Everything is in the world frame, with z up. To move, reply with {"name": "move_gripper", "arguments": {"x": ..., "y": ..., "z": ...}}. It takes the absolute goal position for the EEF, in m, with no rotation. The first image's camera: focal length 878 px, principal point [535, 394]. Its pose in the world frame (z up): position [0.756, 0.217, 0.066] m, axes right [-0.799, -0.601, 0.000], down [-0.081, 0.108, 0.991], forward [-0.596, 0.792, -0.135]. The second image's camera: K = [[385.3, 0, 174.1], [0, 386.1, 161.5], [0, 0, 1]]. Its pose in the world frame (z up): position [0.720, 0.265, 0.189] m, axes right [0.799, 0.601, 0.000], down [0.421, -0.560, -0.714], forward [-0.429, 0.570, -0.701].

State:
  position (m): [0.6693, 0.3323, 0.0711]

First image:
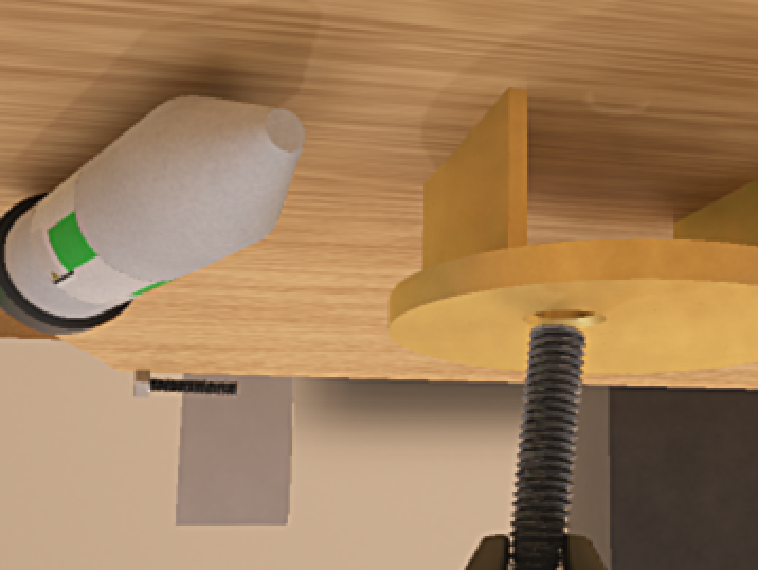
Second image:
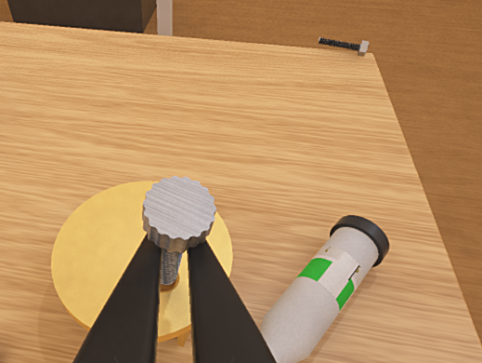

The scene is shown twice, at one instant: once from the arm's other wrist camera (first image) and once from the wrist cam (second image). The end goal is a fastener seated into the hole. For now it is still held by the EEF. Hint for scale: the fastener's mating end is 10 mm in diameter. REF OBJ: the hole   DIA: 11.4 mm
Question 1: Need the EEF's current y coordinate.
0.3323
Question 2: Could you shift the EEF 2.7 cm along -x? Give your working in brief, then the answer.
Now at [0.6693, 0.3323, 0.0711]
Move by [-0.0270, 0.0000, 0.0000]
x: 0.6693 - 0.0270 = 0.6423
y: 0.3323 + 0.0000 = 0.3323
z: 0.0711 + 0.0000 = 0.0711
So: {"name": "move_gripper", "arguments": {"x": 0.6423, "y": 0.3323, "z": 0.0711}}
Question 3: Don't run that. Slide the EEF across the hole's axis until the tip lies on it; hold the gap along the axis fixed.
{"name": "move_gripper", "arguments": {"x": 0.6687, "y": 0.3313, "z": 0.0711}}
